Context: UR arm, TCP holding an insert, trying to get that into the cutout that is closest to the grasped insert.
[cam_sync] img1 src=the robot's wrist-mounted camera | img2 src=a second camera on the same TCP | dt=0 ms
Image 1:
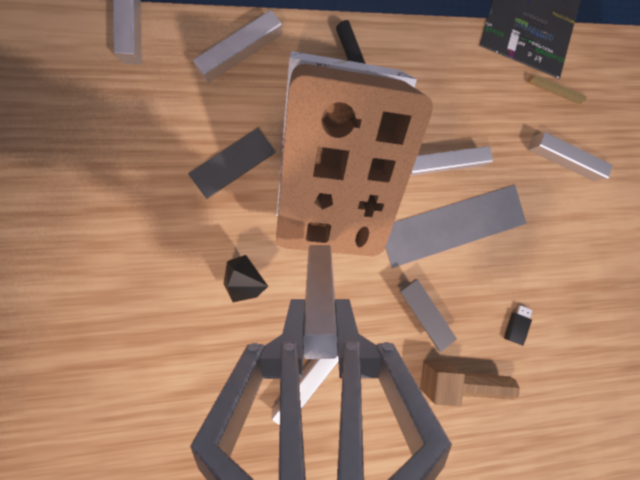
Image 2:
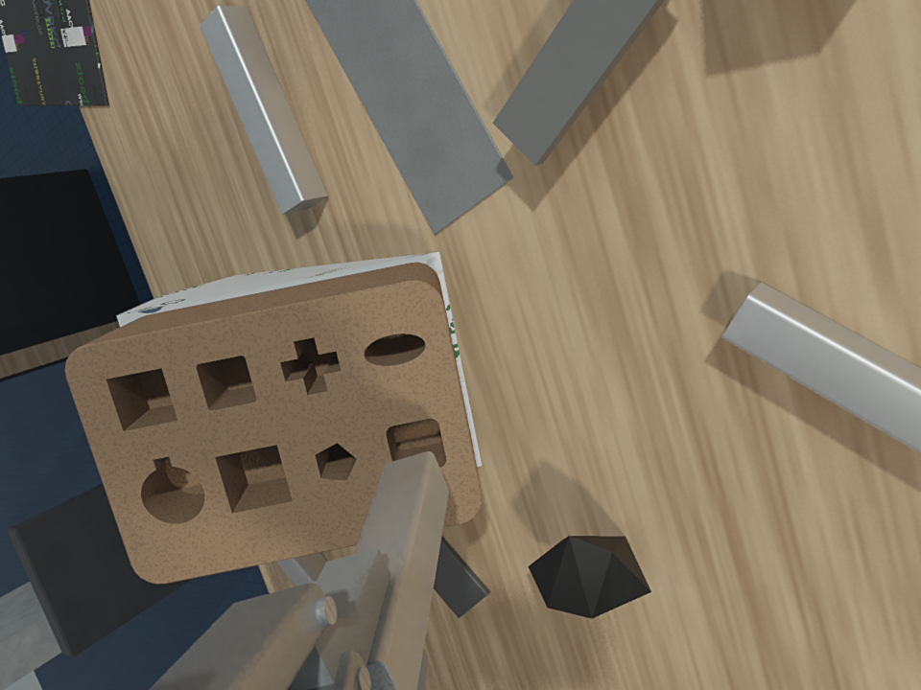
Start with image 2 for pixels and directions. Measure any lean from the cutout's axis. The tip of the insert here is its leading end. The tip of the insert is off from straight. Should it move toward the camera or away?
away
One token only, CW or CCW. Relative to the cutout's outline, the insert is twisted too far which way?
CCW
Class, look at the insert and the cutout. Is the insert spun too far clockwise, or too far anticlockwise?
anticlockwise
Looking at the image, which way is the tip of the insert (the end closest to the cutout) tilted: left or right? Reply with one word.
right
